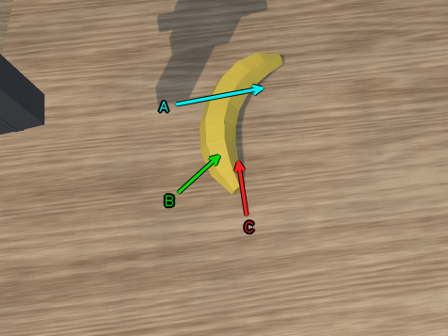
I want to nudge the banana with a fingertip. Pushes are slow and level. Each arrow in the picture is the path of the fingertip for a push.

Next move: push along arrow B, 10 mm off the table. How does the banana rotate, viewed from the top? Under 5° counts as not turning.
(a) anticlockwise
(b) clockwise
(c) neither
a
